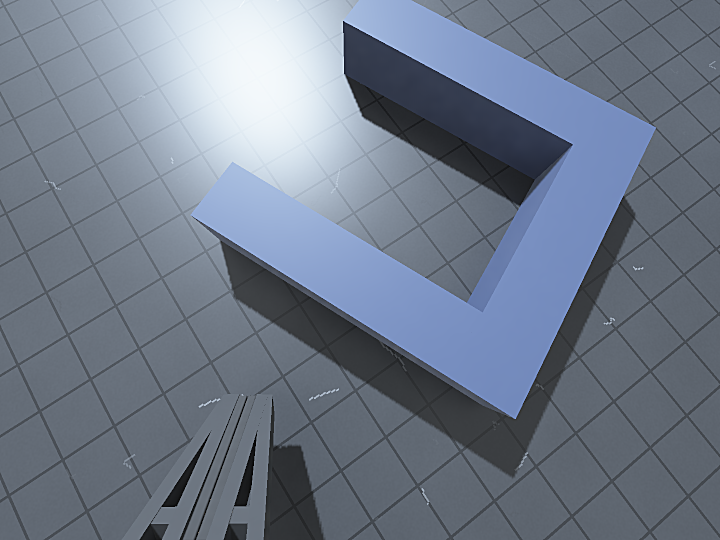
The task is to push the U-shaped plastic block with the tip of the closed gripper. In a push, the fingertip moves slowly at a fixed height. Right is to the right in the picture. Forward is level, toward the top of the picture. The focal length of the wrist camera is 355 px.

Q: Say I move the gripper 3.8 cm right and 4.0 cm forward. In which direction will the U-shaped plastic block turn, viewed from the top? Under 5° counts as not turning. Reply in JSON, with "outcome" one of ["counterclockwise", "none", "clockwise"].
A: {"outcome": "none"}

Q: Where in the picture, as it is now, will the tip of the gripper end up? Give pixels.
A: (399, 248)

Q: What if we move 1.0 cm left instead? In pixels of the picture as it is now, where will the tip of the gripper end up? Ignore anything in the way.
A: (209, 404)

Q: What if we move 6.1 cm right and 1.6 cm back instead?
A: (503, 474)
